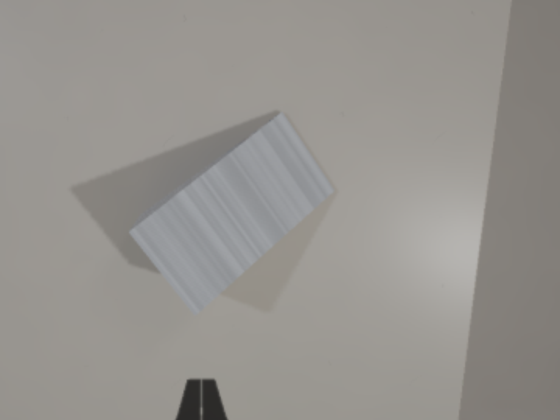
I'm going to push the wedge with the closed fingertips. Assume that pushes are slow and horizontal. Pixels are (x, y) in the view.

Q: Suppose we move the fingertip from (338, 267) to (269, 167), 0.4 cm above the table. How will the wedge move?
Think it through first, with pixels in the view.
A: In the view, it goes mostly up.
The center of mass is at (217, 221). Projected to the push's height, it's at (216, 217).
The push's line passes right of the center of mass.
Pushing up, right of the center of mass, turns it counterclockwise.
Answer: It slides, and turns counterclockwise by about 35° (seen from above).
